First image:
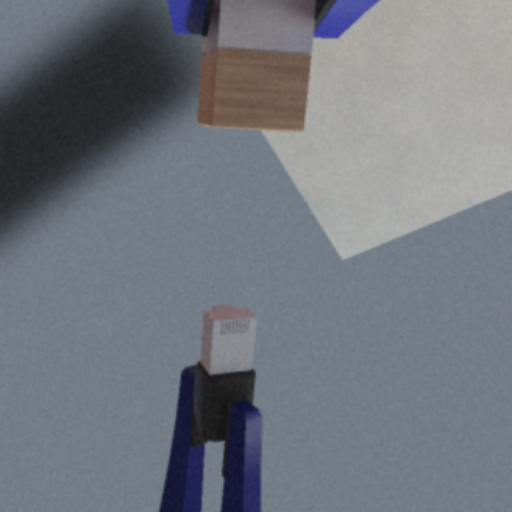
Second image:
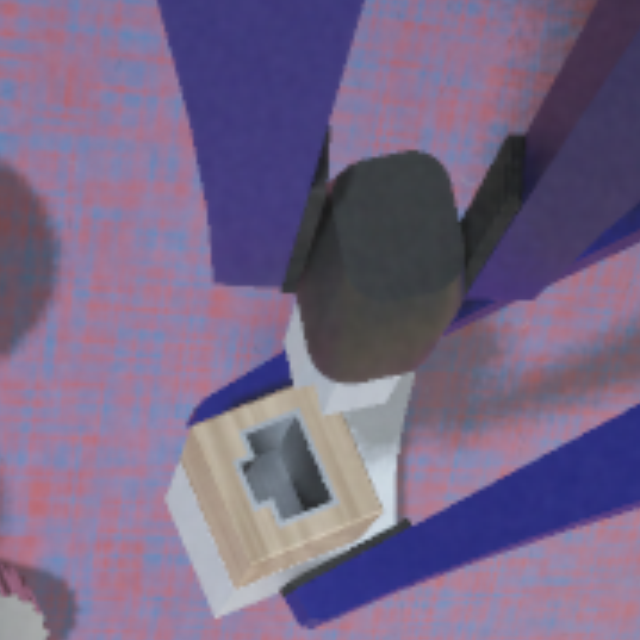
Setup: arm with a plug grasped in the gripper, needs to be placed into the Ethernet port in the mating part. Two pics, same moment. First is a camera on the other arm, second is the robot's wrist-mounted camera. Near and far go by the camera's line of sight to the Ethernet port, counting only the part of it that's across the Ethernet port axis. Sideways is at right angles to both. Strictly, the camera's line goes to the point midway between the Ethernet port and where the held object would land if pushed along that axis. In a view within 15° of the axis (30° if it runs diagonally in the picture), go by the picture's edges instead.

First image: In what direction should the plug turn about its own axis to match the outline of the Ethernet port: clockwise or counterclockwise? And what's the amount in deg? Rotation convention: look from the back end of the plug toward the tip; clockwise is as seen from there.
11° counterclockwise
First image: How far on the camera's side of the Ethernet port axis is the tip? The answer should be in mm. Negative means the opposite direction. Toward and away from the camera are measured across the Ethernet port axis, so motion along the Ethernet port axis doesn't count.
-2.8
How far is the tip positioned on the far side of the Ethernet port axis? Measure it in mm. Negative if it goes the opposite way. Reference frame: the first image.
2.8
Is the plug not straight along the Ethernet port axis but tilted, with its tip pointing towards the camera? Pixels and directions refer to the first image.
yes
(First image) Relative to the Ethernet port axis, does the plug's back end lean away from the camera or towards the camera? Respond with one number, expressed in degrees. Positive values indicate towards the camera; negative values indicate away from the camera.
-5
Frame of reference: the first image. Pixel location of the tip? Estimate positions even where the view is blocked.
(230, 313)
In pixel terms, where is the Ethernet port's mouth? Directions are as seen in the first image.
(247, 128)
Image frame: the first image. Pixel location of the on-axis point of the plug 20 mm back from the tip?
(224, 383)
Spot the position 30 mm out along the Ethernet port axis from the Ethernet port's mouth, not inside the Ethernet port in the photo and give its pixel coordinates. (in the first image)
(237, 256)
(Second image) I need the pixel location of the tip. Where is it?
(341, 354)
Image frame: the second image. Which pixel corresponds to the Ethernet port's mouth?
(289, 467)
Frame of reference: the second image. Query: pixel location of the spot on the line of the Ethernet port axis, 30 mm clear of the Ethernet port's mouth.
(335, 392)
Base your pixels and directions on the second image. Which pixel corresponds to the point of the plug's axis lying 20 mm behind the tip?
(371, 286)
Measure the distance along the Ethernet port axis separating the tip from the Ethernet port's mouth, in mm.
45.3
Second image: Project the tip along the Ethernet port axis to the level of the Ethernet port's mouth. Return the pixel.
(270, 477)
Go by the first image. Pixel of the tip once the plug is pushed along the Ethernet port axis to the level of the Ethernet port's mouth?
(245, 128)
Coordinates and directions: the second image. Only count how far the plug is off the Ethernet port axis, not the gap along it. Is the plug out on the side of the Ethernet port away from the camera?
No
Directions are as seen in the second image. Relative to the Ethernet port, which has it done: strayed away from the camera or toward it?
toward
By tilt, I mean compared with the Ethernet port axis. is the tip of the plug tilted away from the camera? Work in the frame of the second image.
yes
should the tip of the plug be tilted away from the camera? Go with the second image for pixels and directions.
no
